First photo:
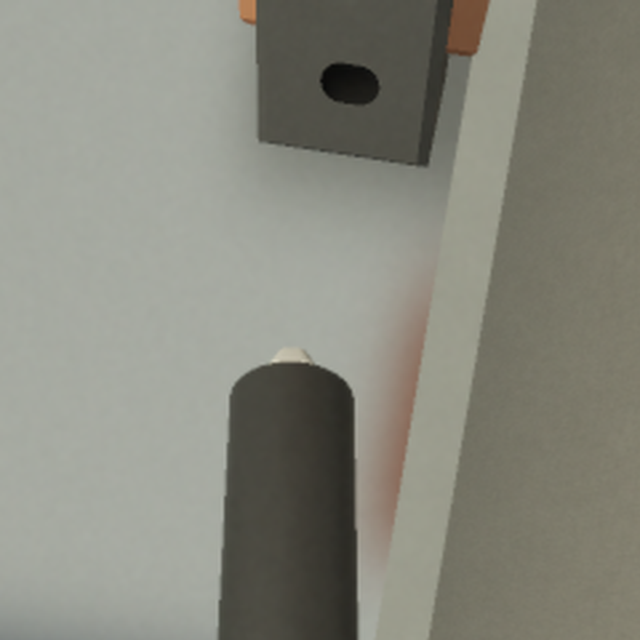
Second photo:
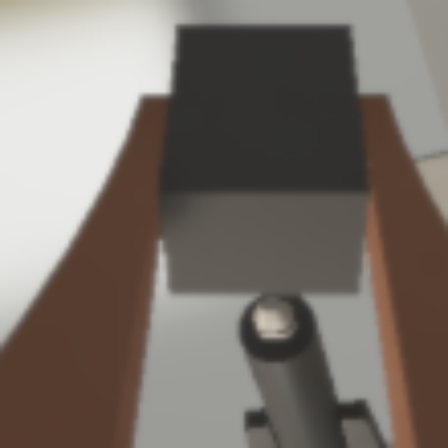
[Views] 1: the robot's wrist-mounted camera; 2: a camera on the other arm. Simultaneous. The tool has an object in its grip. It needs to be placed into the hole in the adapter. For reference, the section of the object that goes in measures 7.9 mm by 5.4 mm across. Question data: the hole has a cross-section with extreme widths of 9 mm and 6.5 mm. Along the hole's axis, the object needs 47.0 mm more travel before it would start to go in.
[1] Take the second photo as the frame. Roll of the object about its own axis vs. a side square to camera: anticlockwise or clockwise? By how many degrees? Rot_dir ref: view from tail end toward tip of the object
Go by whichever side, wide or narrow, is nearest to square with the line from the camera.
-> Anticlockwise, 17 deg
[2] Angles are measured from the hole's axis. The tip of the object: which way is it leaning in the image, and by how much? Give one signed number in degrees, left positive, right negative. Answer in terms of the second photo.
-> 10°
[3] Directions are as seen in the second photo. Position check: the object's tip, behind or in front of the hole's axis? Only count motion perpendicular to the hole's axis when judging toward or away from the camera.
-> Behind
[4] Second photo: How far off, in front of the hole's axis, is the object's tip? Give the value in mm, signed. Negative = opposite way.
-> -8
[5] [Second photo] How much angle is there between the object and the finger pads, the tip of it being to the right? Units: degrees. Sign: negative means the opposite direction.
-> 0
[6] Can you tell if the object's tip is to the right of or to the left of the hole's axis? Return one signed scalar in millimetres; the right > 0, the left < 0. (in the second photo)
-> 0
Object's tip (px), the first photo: (292, 355)
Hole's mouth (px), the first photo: (349, 84)
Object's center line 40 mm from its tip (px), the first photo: (288, 609)
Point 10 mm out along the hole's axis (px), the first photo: (338, 127)
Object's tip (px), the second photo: (269, 304)
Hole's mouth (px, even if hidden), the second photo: (268, 195)
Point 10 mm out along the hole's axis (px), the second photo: (268, 232)
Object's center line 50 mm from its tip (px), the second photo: (307, 419)
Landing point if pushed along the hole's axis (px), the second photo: (271, 154)
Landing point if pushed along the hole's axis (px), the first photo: (350, 133)
